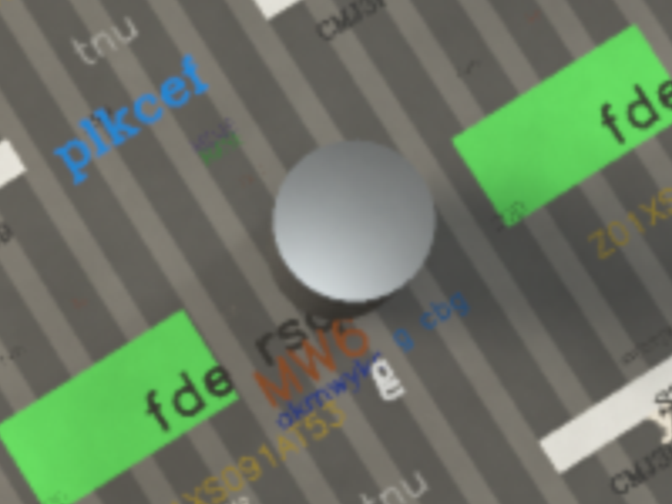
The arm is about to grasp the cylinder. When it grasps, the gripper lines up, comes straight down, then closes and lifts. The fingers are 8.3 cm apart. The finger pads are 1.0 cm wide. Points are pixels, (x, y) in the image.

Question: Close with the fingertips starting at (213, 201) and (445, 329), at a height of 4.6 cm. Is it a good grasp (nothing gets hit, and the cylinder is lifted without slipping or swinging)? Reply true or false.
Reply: true
